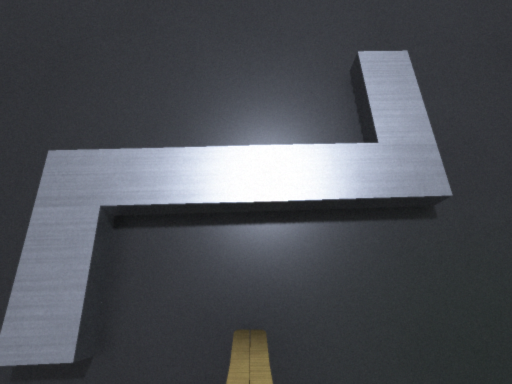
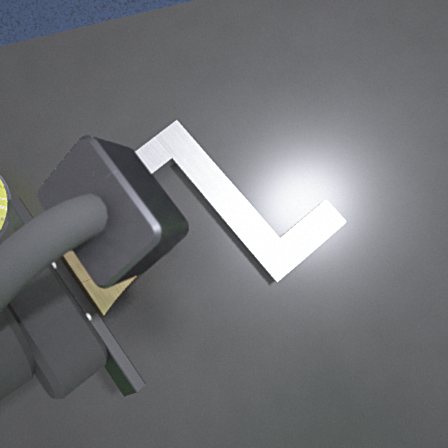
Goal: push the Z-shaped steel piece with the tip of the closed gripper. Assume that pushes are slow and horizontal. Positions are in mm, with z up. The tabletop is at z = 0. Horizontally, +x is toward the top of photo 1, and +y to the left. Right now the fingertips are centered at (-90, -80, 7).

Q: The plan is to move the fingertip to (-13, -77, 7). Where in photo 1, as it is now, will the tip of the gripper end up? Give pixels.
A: (244, 127)

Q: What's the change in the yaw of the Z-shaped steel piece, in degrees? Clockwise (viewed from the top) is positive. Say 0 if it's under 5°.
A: 0

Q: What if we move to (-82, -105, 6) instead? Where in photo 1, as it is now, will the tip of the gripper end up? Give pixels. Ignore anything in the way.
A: (324, 305)

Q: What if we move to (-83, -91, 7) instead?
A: (282, 310)

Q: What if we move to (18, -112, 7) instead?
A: (320, 70)
